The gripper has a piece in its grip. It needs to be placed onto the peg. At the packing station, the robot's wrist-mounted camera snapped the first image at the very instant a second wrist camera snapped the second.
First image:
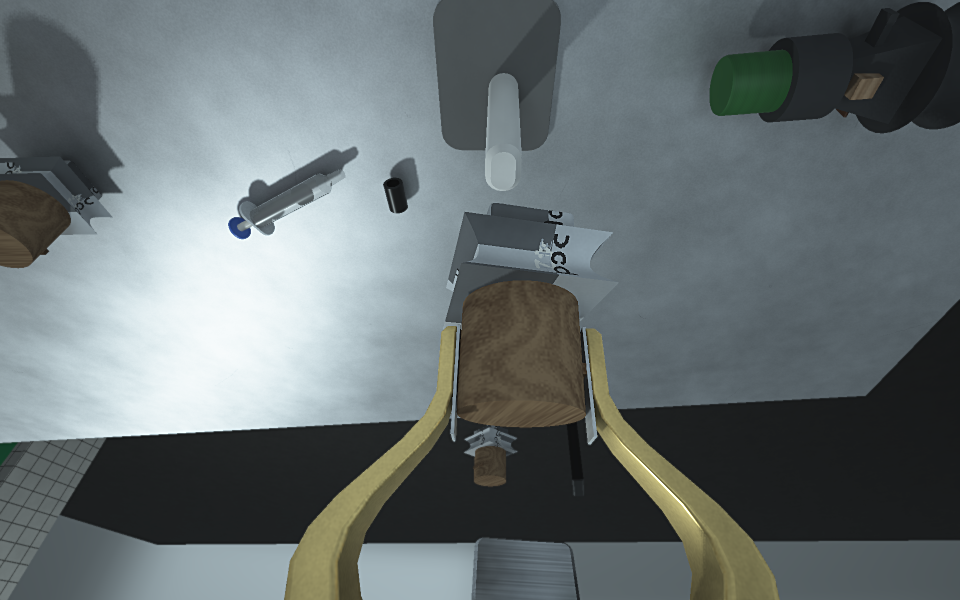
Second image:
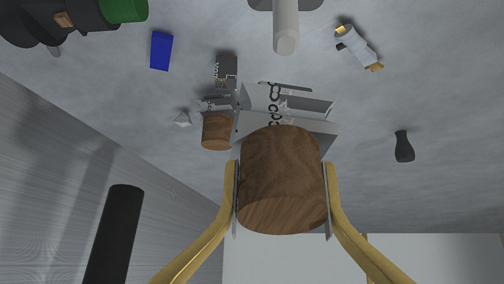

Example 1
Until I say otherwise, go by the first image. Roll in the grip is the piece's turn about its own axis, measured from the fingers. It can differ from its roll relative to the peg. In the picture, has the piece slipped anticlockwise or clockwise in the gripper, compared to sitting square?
clockwise
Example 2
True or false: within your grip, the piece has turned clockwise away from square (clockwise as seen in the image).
True
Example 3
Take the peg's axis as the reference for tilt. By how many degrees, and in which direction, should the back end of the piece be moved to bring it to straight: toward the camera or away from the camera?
15°, toward the camera
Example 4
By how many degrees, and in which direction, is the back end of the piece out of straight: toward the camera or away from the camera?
15°, away from the camera
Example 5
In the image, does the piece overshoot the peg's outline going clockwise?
Yes.
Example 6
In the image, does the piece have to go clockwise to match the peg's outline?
No.
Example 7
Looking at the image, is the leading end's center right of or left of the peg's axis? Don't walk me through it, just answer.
Right
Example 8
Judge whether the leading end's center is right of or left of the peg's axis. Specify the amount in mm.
Right, 4.7 mm
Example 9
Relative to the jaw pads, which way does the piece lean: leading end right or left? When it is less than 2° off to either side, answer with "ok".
ok
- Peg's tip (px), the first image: (503, 171)
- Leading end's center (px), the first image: (519, 237)
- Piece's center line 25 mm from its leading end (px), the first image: (519, 315)
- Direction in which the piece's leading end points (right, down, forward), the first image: [0.03, -0.90, 0.44]
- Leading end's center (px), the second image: (277, 108)
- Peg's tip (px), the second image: (286, 46)
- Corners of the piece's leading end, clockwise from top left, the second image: (258, 79), (313, 88), (292, 132), (246, 125)
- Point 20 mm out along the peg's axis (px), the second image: (287, 81)
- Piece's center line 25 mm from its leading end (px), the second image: (279, 154)
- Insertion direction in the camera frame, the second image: [0.02, -0.93, 0.38]
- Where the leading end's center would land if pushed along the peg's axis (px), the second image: (276, 46)
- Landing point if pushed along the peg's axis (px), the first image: (516, 171)
